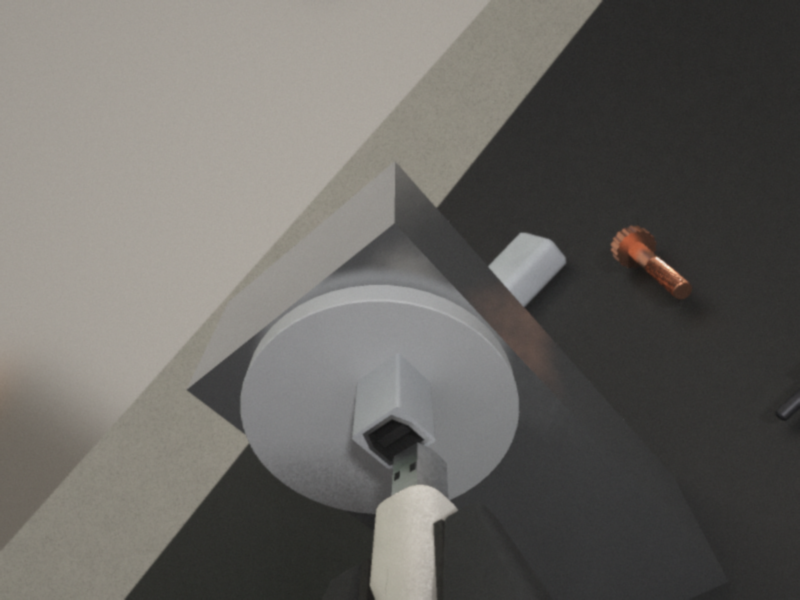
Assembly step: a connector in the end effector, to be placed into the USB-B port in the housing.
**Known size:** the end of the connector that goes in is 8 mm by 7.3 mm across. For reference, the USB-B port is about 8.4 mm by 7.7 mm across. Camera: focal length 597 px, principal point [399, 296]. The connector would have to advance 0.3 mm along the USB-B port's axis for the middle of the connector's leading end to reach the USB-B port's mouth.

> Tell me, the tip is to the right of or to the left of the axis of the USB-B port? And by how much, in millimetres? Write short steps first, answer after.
Tip at [417, 460], USB-B port at [393, 438]
Gap along the axis ≈ 0.3 mm
Pushed straight in, it lands at [417, 458]
Its miss has a component of 23.7 px right
Scale that way ≈ 5.4 px/mm
Offset = 23.7 / 5.4 = 4.4 mm
=> 4.4 mm right
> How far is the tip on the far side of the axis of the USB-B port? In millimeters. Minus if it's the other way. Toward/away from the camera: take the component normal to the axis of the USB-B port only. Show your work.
Tip at [417, 460], USB-B port at [393, 438]
Gap along the axis ≈ 0.3 mm
Pushed straight in, it lands at [417, 458]
Its miss has a component of 20.2 px to the far side
Scale that way ≈ 3.98 px/mm
Offset = 20.2 / 3.98 = 5.1 mm
=> 5.1
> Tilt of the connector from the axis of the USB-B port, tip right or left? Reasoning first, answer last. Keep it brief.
Tip at [417, 460]
20 mm back along its center line: [416, 552]
If it were straight, that would be at [421, 553]
The difference has a component of 4.7 px left
At about 6.33 px/mm, that's 4.7 / 6.33 = 0.7 mm
Its tail end leans asin(0.7 / 20) = 2° that way, so its tip points right
=> Right
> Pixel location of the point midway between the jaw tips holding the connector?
[410, 547]
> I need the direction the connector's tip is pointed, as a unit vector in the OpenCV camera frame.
[0.03, -0.49, 0.87]
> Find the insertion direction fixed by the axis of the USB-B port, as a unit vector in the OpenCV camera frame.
[0.00, -0.50, 0.87]
